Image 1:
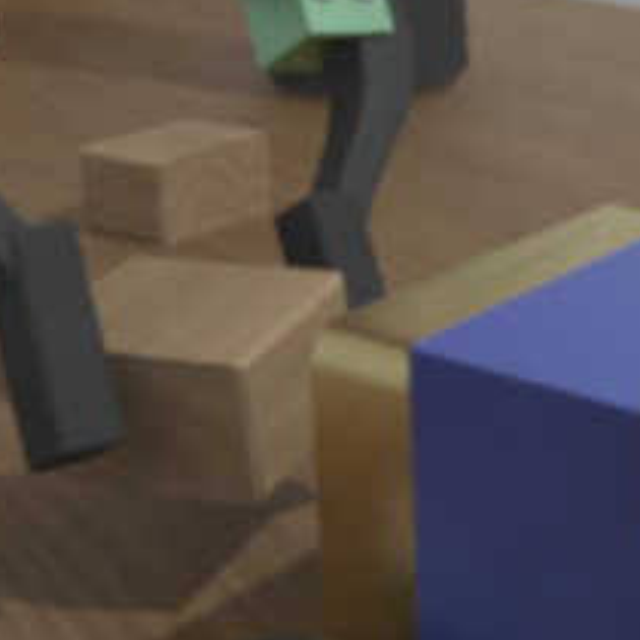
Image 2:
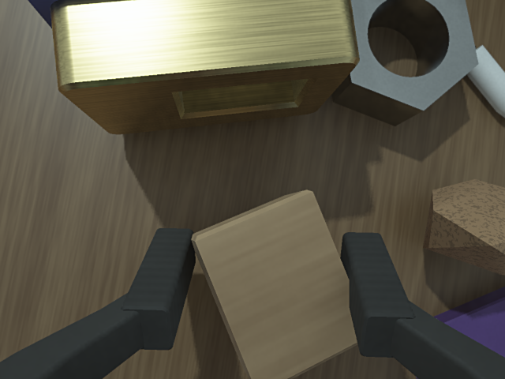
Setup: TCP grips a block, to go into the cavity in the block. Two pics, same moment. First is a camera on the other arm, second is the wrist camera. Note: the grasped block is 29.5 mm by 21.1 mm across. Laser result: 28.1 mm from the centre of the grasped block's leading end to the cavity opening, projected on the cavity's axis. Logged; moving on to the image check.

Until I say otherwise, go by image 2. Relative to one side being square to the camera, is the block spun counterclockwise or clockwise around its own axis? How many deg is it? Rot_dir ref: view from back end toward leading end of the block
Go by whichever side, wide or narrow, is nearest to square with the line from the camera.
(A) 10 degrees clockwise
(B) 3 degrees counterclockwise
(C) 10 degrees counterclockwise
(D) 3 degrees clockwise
A
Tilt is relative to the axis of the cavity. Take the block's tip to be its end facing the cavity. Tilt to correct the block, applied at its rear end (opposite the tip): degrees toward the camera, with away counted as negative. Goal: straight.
4°
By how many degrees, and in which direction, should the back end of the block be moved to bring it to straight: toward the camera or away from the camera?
4°, toward the camera
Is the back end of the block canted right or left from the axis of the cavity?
Right
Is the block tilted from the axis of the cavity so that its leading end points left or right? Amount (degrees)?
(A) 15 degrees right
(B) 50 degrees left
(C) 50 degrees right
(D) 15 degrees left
D
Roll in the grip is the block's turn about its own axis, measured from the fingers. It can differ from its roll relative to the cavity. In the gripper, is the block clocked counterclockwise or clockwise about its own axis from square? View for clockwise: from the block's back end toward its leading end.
Clockwise
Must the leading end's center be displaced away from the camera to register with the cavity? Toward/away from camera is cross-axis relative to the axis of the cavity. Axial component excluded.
No
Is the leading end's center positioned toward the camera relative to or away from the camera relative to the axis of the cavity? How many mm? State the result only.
Away, 1.4 mm
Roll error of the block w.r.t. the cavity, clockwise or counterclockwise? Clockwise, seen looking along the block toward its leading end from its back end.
Clockwise
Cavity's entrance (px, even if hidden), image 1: (448, 429)
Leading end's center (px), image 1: (306, 384)
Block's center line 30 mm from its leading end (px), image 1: (127, 365)
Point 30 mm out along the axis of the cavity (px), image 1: (282, 376)
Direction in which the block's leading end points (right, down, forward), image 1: [0.93, 0.04, -0.37]
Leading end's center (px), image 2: (245, 213)
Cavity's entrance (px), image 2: (242, 100)
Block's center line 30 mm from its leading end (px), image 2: (291, 324)
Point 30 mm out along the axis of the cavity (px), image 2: (258, 219)
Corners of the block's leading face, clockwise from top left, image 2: (191, 234), (284, 195), (306, 189), (197, 235)
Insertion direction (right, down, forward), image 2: [-0.13, -0.99, 0.07]
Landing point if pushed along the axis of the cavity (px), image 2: (232, 103)
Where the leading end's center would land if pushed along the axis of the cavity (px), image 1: (461, 433)
